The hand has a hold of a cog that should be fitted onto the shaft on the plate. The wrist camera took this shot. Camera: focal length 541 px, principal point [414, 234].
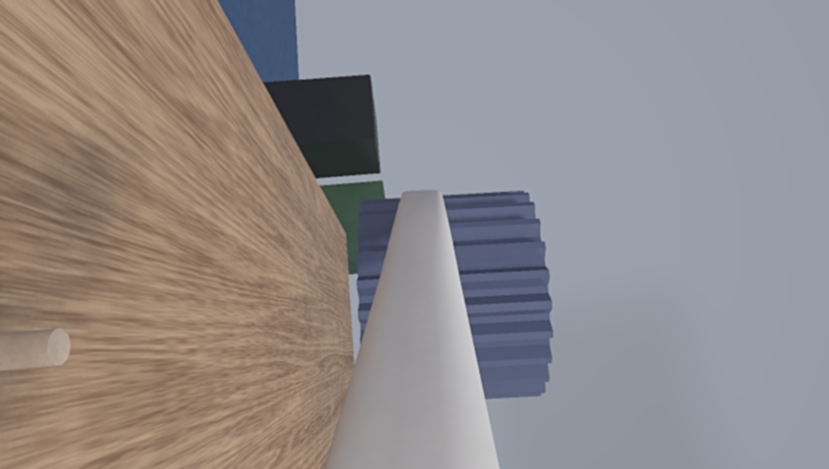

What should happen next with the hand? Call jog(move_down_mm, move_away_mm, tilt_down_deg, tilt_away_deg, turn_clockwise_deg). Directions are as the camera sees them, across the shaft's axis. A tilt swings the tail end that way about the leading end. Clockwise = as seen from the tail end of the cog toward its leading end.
jog(2.7, -2.9, -2, 2, 0)
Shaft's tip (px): [59, 346]
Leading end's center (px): [369, 300]
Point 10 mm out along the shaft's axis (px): [131, 340]
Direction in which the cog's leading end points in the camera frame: [-1.00, 0.06, 0.01]
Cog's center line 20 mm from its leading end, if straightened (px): [502, 288]
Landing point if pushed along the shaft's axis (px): [71, 326]
